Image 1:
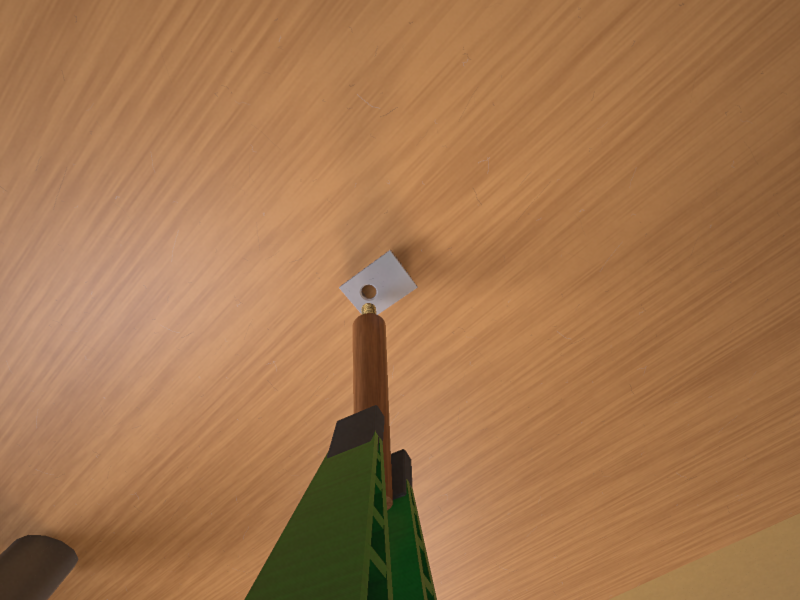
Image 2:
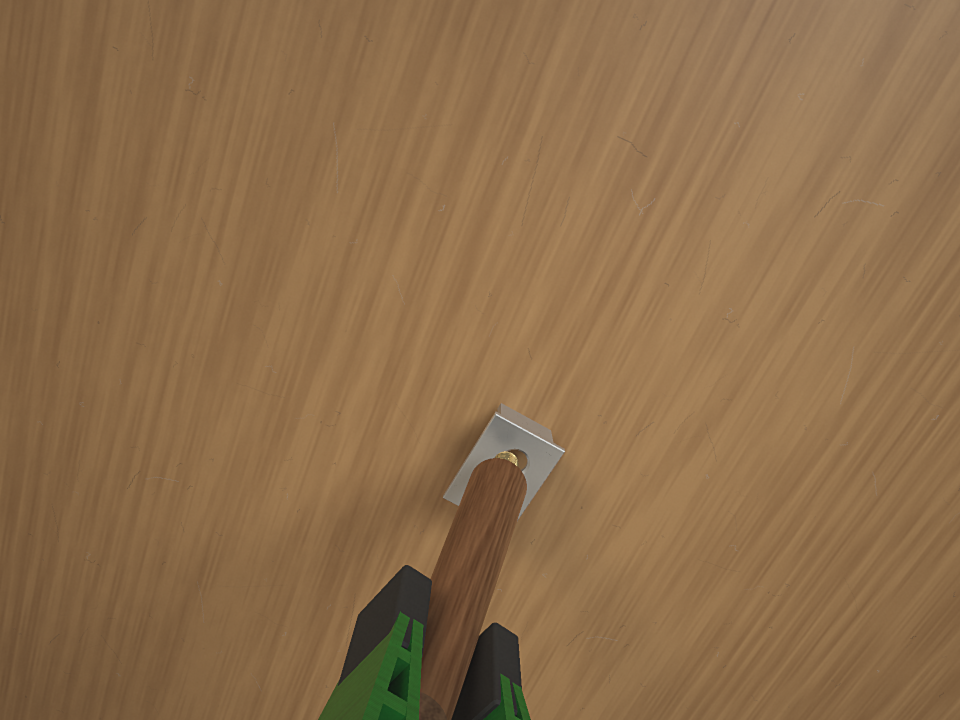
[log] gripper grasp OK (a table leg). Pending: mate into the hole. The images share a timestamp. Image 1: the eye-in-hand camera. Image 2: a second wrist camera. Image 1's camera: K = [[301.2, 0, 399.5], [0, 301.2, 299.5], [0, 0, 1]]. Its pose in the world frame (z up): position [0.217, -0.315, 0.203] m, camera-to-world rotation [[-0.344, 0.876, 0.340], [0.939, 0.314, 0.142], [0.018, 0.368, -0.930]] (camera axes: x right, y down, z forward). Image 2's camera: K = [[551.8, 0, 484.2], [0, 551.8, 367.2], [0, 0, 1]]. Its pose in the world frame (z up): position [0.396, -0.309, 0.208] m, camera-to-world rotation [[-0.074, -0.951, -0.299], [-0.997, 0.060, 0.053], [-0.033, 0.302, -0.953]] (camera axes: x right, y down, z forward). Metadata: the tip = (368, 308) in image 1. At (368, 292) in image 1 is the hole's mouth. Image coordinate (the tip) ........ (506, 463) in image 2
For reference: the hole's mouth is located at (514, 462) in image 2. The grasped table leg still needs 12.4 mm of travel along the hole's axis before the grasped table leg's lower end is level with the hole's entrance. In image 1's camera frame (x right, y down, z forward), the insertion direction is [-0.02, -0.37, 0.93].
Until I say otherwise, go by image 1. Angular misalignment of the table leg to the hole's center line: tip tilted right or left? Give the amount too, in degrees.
6.7 deg left
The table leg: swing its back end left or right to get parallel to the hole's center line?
left
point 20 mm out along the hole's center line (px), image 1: (366, 303)
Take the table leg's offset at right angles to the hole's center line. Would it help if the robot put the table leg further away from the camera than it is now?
No
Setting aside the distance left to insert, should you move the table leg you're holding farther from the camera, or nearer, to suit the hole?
Nearer
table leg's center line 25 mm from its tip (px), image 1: (369, 331)
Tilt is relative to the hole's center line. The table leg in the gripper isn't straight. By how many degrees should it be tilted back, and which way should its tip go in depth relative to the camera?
7.2°, tip away from the camera
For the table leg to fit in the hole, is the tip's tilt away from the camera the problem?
No
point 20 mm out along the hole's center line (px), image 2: (515, 487)
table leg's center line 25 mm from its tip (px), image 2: (496, 490)
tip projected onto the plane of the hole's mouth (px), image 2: (505, 448)
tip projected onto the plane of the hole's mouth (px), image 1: (370, 301)
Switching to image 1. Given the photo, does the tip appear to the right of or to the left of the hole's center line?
right
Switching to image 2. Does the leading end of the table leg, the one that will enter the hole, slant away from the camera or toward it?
away
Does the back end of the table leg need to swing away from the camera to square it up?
Yes
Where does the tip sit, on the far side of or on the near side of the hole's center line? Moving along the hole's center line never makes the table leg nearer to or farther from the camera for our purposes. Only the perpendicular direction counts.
near side
